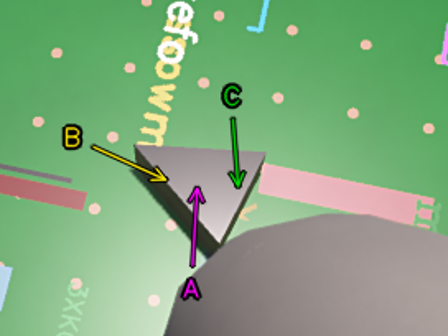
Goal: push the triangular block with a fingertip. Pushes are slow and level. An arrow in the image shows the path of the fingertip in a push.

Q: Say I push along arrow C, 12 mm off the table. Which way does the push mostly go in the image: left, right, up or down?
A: down

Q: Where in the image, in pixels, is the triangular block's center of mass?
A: (205, 190)

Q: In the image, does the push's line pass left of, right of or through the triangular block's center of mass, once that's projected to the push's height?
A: Right of it

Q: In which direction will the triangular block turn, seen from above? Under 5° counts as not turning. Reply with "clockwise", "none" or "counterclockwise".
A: clockwise
